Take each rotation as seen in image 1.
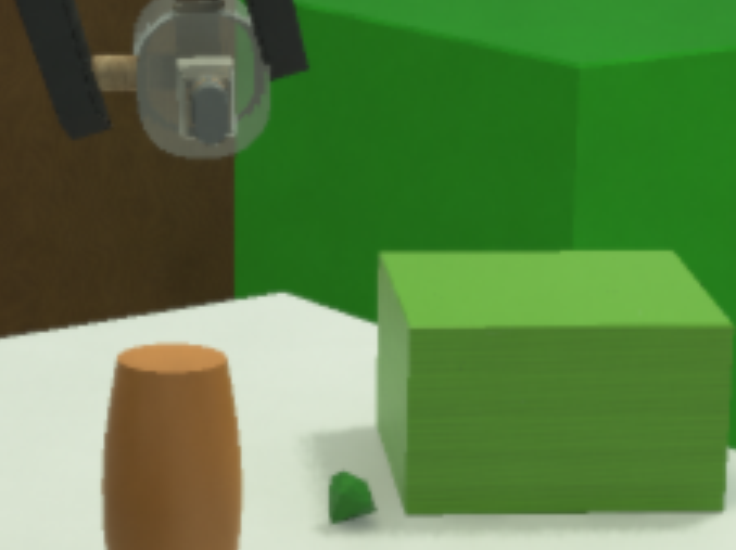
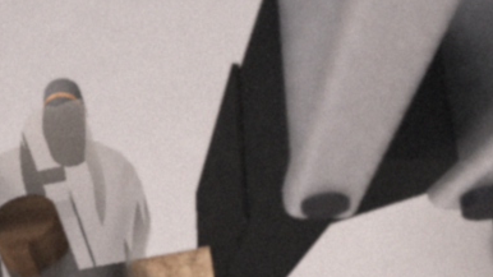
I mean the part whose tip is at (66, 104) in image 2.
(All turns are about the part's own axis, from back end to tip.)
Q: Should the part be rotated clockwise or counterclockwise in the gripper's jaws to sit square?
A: Counterclockwise
